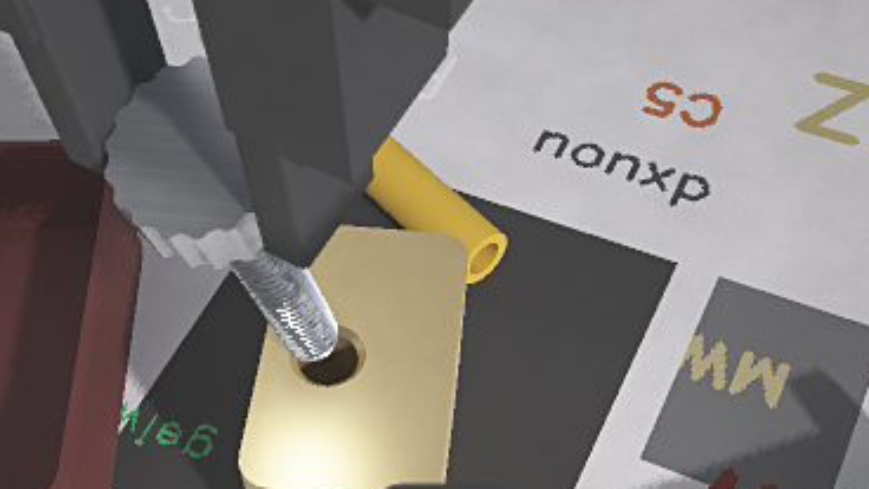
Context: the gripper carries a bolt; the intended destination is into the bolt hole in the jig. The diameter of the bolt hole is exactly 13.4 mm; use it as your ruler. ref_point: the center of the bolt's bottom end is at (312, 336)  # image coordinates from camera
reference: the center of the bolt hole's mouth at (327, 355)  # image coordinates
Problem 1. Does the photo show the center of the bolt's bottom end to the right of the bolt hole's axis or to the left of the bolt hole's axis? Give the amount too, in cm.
0.29 cm left

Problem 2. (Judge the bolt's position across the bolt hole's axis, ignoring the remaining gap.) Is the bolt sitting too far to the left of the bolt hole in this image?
Yes

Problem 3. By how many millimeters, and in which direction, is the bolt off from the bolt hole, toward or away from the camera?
1.7 mm away from the camera

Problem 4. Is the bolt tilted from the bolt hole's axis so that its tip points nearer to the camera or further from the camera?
further

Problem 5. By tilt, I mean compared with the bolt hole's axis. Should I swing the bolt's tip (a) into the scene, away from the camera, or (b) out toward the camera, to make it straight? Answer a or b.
b

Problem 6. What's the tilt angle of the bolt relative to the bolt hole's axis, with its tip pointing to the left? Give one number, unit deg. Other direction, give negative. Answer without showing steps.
-10.0

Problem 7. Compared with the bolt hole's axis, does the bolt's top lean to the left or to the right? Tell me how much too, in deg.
10.0° left

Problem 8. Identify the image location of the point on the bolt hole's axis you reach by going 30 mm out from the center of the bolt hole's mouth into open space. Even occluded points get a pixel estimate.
(318, 260)

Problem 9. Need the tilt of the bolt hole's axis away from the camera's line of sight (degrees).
36.4

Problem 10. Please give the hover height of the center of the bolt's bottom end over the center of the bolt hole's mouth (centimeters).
0.48

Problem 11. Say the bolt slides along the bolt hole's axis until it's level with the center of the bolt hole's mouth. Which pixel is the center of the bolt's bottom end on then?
(313, 350)

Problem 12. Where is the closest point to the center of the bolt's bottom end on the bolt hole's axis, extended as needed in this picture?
(326, 341)

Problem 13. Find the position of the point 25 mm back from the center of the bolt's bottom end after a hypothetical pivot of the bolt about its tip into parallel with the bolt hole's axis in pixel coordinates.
(302, 256)
